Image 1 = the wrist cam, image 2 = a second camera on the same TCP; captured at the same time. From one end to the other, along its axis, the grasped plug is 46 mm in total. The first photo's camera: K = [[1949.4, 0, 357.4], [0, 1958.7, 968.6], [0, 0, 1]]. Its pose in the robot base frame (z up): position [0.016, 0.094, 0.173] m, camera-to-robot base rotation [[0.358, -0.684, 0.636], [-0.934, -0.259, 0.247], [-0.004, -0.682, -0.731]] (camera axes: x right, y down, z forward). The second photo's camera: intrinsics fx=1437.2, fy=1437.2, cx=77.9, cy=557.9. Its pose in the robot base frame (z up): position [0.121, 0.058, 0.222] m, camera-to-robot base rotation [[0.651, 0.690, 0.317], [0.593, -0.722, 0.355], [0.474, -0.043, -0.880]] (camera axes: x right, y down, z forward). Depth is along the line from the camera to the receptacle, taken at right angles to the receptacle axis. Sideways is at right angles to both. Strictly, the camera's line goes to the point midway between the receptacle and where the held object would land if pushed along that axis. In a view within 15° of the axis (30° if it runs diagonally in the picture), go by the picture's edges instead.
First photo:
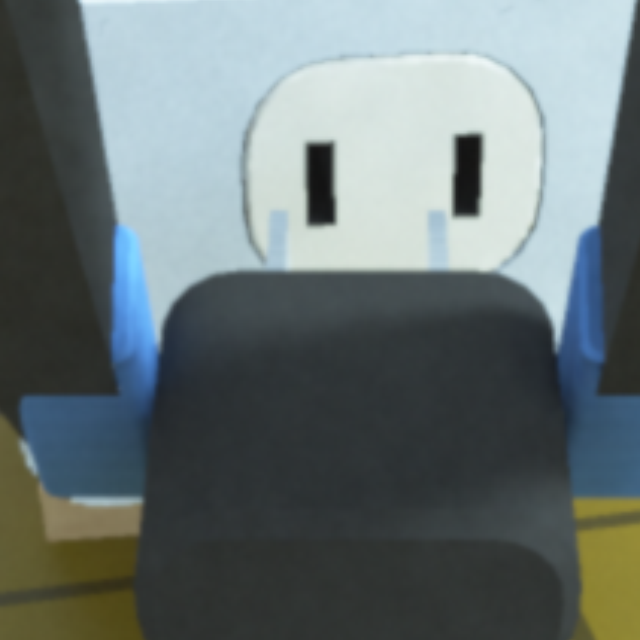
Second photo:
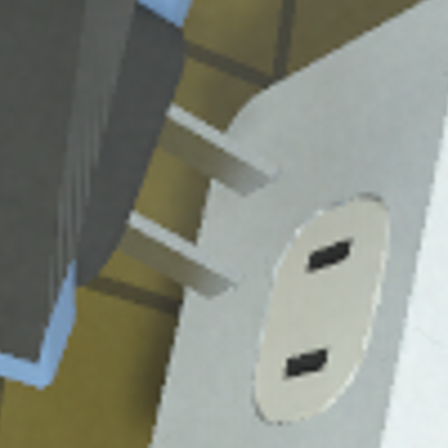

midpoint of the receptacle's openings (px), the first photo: [394, 180]
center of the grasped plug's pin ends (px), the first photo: [357, 243]
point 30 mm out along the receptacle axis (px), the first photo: [445, 361]
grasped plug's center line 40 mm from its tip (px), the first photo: [357, 562]
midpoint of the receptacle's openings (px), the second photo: [317, 309]
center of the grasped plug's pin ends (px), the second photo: [246, 235]
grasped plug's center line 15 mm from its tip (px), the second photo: [129, 168]
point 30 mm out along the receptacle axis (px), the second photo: [85, 203]
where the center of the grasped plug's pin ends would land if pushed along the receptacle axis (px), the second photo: [325, 272]
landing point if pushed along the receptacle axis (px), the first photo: [343, 183]
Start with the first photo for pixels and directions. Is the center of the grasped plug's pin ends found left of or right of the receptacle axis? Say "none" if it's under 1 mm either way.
left
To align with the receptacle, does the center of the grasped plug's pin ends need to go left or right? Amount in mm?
right, 4.3 mm
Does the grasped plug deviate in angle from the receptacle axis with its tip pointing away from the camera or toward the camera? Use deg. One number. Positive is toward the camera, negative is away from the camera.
2
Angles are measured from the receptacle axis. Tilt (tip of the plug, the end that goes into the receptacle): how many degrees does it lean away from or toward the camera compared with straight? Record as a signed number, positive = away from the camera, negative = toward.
-2°
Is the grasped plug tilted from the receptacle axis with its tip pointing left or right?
right
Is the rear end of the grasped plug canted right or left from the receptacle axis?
left
